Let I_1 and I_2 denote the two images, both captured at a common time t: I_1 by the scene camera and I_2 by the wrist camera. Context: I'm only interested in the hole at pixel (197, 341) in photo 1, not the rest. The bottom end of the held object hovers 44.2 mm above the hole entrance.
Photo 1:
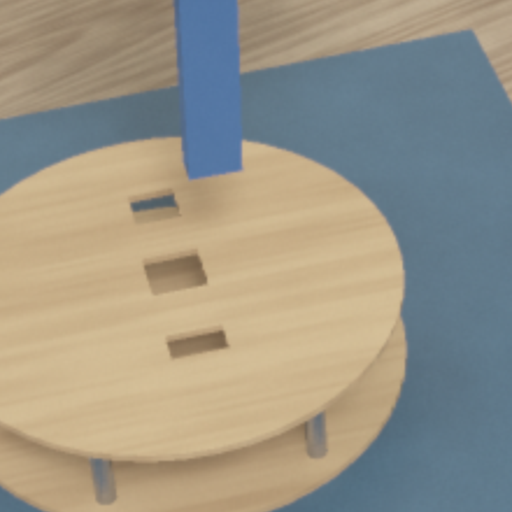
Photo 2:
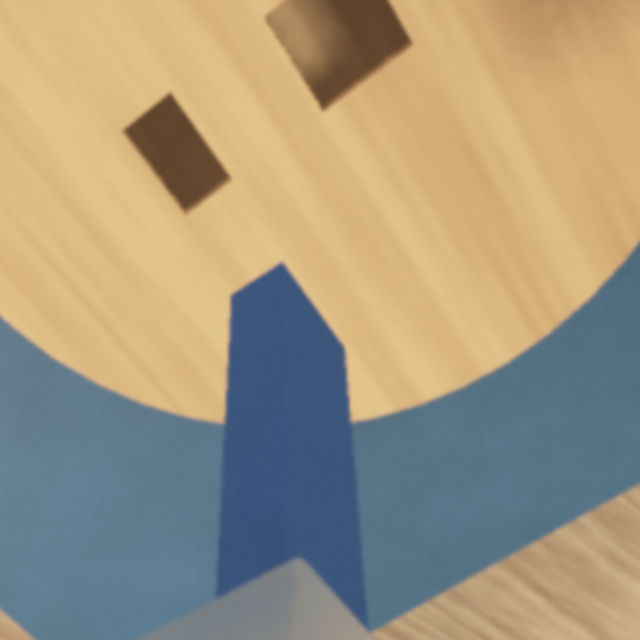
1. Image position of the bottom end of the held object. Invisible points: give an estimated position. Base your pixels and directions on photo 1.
[212, 167]
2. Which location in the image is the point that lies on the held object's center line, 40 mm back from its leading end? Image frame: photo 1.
[206, 30]
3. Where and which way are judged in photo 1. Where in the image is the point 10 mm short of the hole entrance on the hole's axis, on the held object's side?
[193, 310]
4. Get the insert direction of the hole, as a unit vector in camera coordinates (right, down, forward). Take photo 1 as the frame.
[0.05, 0.74, 0.67]
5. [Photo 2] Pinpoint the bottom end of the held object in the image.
[288, 318]
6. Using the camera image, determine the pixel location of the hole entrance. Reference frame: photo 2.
[178, 155]
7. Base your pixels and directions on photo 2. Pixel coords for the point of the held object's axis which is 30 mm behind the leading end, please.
[292, 489]
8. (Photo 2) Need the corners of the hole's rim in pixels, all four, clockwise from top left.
[121, 130], [170, 91], [232, 179], [185, 215]
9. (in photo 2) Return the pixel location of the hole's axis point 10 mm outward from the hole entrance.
[178, 181]
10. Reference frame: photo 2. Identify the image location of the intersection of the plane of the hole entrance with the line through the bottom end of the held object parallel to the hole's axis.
[263, 177]
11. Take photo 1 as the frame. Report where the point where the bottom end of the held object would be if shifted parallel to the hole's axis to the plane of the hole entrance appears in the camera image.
[227, 312]
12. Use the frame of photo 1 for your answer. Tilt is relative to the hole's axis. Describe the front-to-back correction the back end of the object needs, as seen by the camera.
Leaning away from the camera
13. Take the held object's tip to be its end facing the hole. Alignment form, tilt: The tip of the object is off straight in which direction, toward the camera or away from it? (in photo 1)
The tip is off straight by 6° away from the camera.
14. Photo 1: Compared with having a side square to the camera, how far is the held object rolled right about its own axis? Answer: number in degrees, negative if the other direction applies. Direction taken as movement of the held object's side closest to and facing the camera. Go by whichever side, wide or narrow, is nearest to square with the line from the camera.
11
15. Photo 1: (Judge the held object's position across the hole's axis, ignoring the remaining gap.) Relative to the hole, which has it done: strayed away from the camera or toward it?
away
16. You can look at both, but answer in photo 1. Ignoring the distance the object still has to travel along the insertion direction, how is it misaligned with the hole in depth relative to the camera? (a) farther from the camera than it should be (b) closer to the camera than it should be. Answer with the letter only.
a
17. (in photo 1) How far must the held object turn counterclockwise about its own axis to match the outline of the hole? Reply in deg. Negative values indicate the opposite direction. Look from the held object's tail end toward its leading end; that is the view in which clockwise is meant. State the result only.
0
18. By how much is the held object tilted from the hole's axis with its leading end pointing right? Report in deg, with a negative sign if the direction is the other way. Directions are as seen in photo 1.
-2
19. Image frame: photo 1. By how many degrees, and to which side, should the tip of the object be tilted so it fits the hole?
2° to the right
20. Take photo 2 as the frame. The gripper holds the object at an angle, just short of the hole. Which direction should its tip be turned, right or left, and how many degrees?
Left, 4 degrees
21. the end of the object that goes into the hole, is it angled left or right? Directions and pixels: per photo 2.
right
